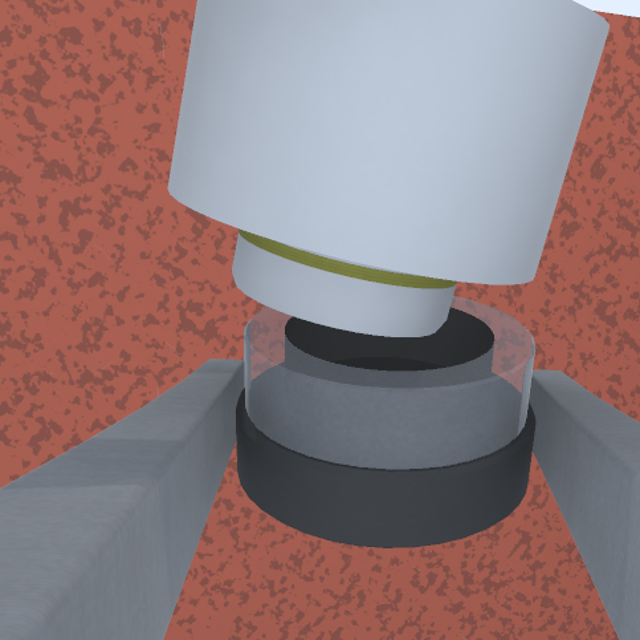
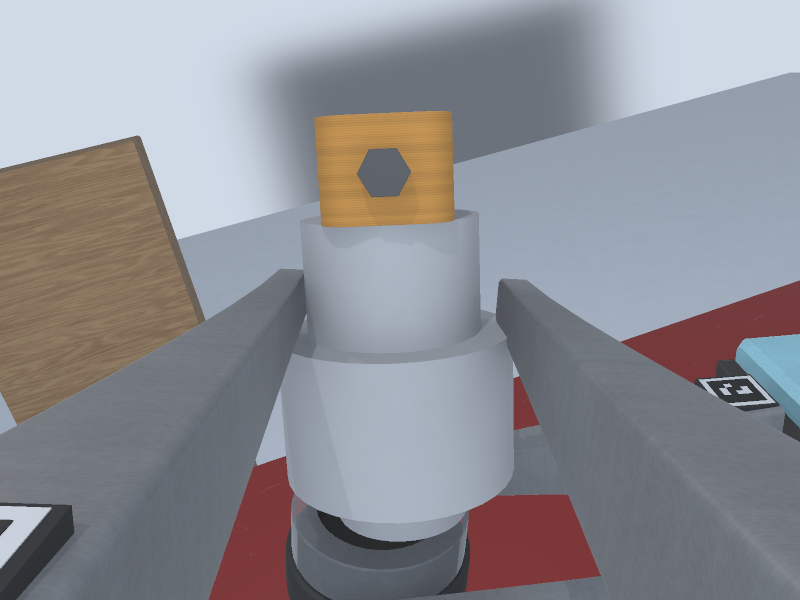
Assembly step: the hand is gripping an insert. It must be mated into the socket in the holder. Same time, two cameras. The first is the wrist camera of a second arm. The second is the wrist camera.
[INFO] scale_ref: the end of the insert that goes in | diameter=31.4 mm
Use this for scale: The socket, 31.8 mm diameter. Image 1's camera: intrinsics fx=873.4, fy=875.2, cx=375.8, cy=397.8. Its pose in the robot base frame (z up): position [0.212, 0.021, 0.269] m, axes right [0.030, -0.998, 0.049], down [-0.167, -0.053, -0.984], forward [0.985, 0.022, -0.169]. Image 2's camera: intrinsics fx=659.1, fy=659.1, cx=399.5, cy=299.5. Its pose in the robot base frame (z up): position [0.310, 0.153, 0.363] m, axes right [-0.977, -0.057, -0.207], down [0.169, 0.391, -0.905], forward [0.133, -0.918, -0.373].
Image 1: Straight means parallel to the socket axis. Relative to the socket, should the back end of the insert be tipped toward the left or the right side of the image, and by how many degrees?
Toward the left side, 11.2 degrees
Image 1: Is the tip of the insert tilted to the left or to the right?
The tip is tilted to the left.
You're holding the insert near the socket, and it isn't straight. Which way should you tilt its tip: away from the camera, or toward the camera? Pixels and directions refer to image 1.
away
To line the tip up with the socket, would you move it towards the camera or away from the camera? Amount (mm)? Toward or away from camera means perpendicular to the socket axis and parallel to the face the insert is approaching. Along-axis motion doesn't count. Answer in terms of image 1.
Away, 5.3 mm
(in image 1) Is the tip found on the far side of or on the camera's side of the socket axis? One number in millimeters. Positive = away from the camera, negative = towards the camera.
-5.3
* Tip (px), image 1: (338, 301)
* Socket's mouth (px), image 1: (389, 330)
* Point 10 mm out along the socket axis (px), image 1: (392, 266)
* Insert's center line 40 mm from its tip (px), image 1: (406, 5)
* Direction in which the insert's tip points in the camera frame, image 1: [-0.23, 0.92, 0.32]
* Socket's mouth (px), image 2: (380, 502)
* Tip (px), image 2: (402, 505)
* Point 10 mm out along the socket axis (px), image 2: (382, 469)
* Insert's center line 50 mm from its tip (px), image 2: (393, 297)
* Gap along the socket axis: 6.0 mm
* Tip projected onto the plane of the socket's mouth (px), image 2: (401, 525)
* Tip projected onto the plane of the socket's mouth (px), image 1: (337, 340)
